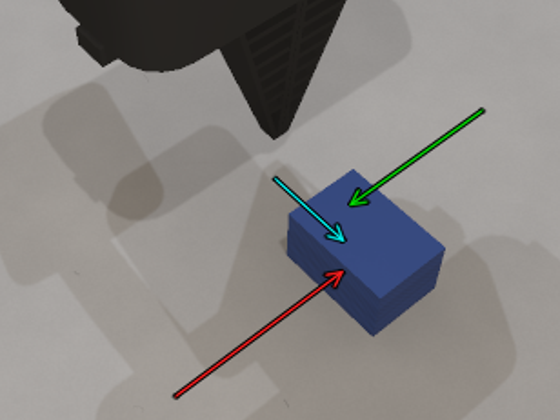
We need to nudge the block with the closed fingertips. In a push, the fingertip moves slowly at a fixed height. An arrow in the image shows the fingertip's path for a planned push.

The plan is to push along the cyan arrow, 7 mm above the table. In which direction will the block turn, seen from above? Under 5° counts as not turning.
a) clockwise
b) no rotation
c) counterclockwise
b
